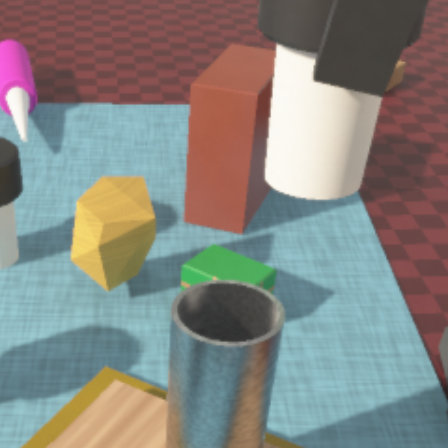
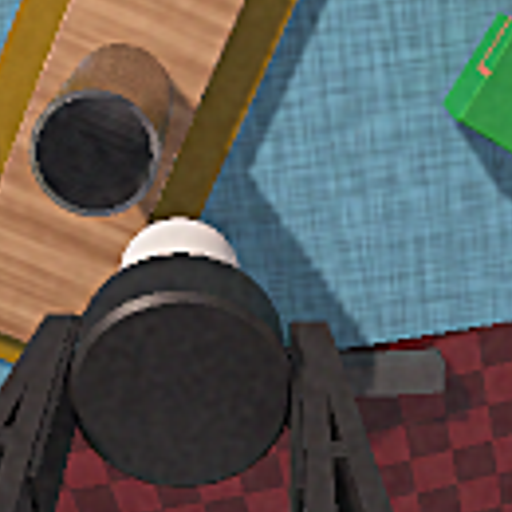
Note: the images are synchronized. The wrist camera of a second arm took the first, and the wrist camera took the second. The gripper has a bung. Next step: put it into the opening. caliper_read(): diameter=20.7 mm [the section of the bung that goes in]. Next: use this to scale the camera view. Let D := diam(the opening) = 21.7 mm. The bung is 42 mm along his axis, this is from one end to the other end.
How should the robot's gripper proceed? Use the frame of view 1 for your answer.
Swing the bung's back end 2.5° towards the camera, pivoting on its tip. Move the bung 13.6 mm left and 17.0 mm towards the camera. Then push it straight in.
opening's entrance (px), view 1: (227, 311)
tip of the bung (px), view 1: (312, 178)
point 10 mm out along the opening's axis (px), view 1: (232, 270)
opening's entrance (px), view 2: (93, 154)
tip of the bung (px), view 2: (179, 274)
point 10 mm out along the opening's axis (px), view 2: (86, 169)
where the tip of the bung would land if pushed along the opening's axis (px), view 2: (184, 228)
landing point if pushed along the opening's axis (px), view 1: (295, 275)
